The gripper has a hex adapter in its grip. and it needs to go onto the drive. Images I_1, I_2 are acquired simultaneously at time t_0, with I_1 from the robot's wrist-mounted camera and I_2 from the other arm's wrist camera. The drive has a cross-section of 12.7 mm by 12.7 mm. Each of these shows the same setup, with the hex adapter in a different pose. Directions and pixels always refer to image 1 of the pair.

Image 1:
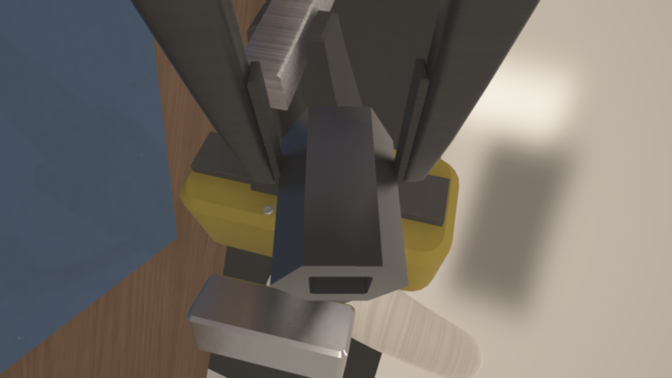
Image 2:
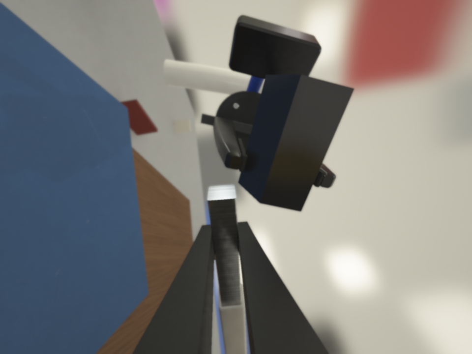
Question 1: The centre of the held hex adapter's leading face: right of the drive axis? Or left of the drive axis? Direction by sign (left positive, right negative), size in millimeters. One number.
-23

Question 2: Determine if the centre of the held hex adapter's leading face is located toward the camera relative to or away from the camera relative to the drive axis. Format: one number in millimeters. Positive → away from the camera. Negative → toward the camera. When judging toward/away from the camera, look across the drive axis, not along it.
1

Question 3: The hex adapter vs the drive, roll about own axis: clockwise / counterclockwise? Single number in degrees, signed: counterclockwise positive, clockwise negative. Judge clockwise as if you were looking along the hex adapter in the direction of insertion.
-5

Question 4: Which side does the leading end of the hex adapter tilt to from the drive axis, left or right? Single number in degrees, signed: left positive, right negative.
14

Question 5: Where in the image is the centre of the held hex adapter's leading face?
(337, 139)

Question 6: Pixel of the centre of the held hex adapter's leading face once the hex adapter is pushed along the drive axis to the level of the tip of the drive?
(341, 127)

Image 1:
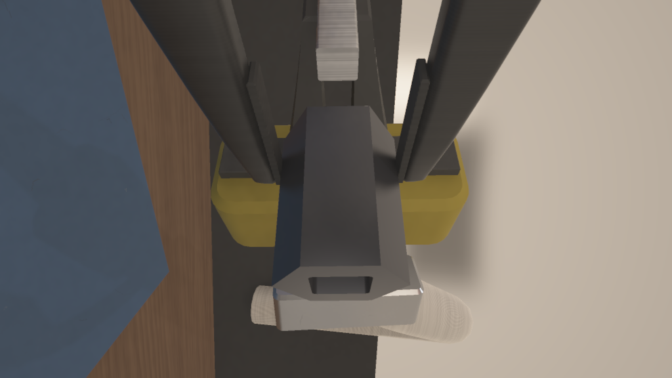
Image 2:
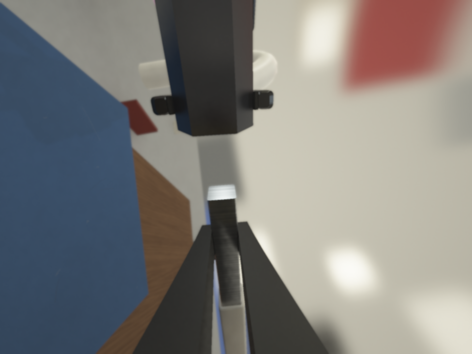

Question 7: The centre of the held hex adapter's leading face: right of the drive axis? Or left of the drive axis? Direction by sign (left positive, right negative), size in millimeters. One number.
0

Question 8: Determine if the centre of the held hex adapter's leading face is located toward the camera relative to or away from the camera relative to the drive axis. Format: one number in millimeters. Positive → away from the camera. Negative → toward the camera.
0

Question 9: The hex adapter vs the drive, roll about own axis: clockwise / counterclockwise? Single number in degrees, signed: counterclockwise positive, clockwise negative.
0

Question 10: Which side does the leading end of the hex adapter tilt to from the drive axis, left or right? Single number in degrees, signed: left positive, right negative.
0

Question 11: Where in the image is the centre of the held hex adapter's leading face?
(338, 139)

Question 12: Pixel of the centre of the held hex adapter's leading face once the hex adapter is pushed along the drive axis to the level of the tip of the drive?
(337, 64)

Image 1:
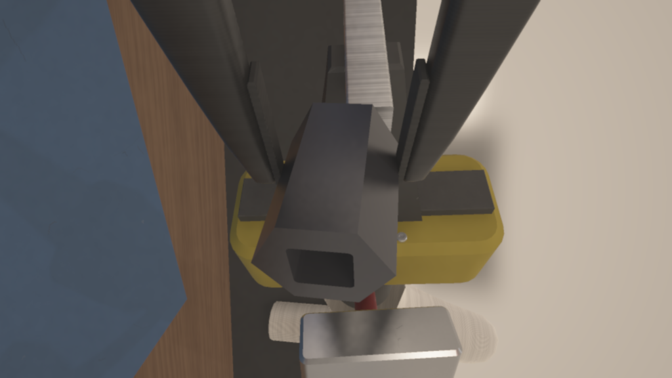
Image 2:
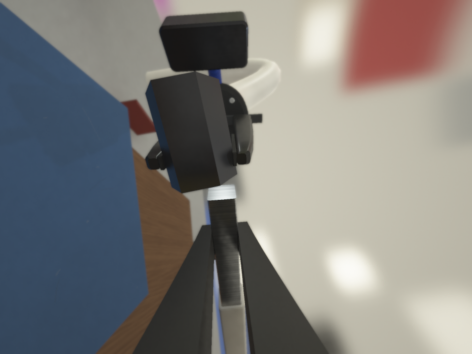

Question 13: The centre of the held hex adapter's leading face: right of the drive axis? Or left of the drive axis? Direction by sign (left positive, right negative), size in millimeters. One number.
7

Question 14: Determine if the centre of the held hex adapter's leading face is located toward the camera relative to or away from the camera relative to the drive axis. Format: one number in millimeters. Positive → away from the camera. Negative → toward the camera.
0

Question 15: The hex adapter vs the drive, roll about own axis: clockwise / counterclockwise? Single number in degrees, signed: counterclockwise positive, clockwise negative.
1

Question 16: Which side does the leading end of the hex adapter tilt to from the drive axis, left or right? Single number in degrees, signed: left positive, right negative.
-7

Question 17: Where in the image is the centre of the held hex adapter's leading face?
(344, 142)

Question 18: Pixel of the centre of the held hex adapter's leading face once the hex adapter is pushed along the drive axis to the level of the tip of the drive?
(344, 125)
